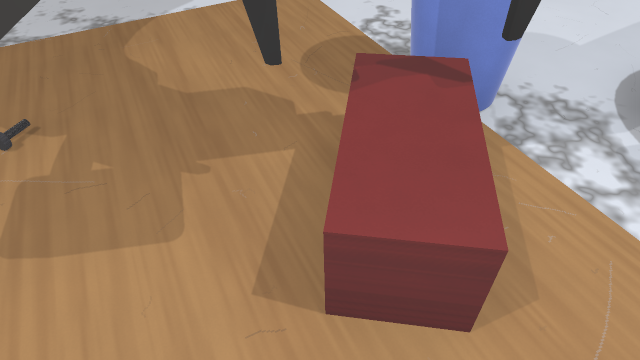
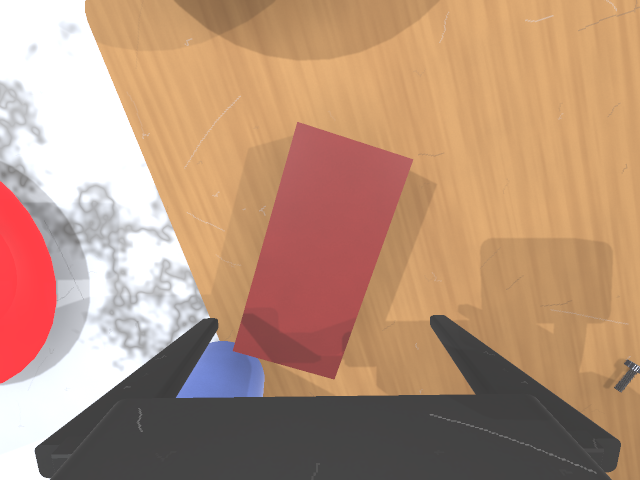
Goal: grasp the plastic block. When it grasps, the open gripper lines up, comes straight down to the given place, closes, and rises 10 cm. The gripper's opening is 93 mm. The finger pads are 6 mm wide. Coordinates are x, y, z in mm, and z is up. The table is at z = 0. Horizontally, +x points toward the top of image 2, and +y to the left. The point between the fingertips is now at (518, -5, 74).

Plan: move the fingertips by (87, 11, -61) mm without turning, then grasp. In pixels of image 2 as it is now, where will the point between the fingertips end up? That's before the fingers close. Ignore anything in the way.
(303, 129)

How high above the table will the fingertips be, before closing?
13 mm

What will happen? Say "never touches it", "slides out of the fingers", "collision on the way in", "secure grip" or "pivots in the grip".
slides out of the fingers
